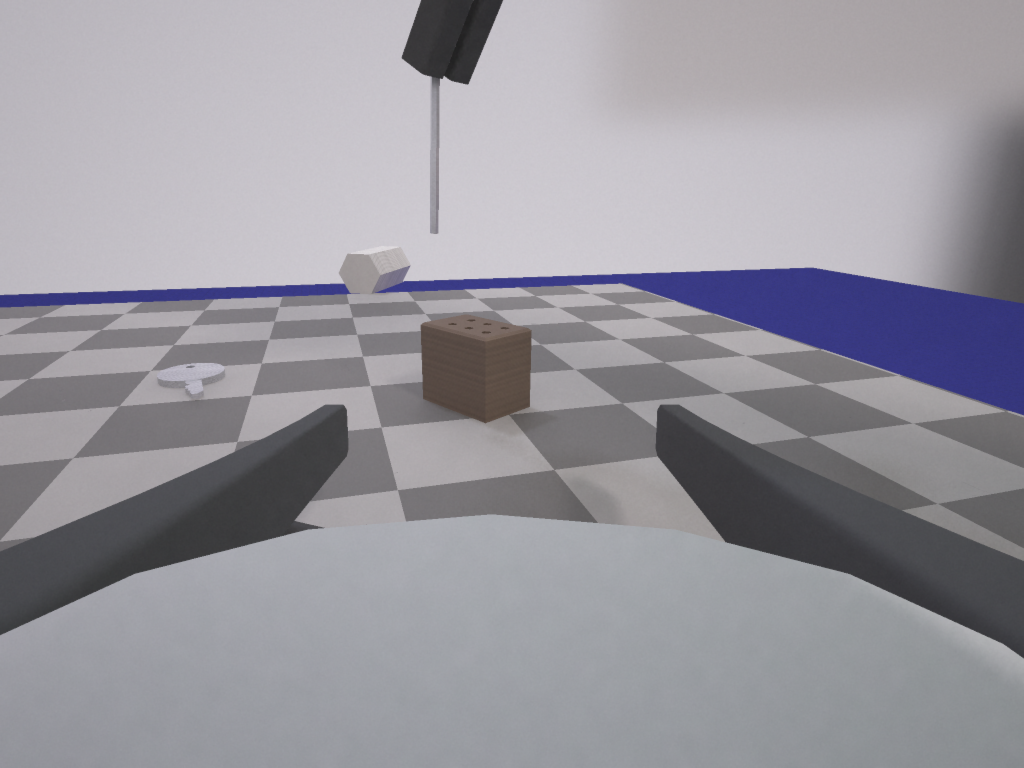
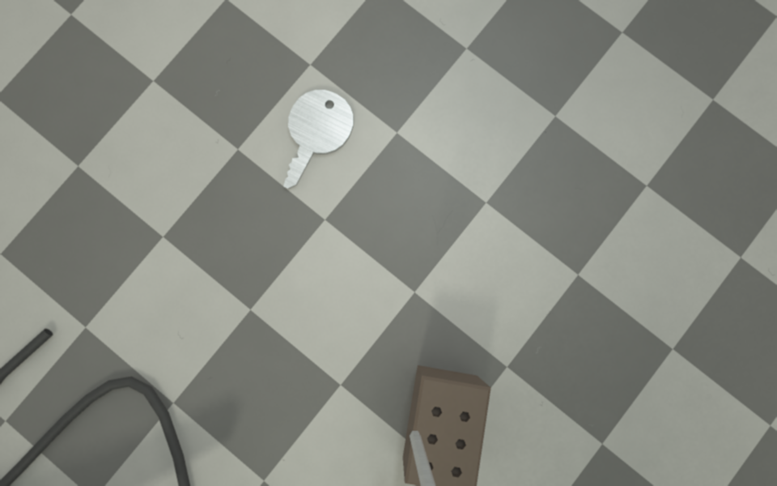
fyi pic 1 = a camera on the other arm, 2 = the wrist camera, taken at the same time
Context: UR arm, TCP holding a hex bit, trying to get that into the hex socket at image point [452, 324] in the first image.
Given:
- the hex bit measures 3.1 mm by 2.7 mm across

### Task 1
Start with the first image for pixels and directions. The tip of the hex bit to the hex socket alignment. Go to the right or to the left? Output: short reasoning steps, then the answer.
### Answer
Leading end at (434, 233), hex socket at (452, 324)
Gap along the axis ≈ 34.7 mm
Pushed straight in, it lands at (436, 328)
Its miss has a component of 16.0 px to the left
Scale that way ≈ 2.63 px/mm
Offset = 16.0 / 2.63 = 6.1 mm
Final answer: Right

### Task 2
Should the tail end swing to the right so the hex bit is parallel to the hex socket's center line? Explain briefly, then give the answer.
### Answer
Leading end at (434, 233)
50 mm back along its center line: (435, 79)
If it were straight, that would be at (430, 78)
The difference has a component of 4.8 px to the right
At about 3.03 px/mm, that's 4.8 / 3.03 = 1.6 mm
Its tail end leans asin(1.6 / 50) = 2° that way, so its leading end points to the left
Final answer: No

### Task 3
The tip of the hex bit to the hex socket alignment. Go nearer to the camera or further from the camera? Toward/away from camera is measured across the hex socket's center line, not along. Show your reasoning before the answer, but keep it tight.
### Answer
The first image: leading end at (434, 233), hex socket at (452, 324)
The second image: leading end at (415, 435), hex socket at (436, 411)
Let g be the gap along the axis, d the offset away from the first image's camera, and s the offset to the right in the first image
s ≈ -6.1 mm
In the first image it looks 32.4 mm out along the axis: 0.98 g + 0.22 d = 32.4
In the second image it looks -8.2 mm across the axis (right is positive): 0.95 d + 0.3 s = -8.2
Solving: g = 34.6 mm, d = -6.7 mm
Final answer: Further
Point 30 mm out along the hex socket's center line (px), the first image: (451, 245)
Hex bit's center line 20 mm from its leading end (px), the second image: (420, 457)
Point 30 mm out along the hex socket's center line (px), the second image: (445, 432)
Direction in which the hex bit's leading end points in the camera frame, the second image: [-0.02, 0.09, 1.00]
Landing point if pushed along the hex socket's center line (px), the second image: (410, 410)

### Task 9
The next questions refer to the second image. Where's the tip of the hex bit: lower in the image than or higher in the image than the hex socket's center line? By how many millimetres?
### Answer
0.4 mm higher

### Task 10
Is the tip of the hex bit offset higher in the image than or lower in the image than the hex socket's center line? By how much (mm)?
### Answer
0.4 mm higher

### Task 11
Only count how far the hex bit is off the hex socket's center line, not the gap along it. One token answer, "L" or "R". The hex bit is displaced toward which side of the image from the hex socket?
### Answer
L

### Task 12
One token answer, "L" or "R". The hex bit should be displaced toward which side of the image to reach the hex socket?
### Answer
R
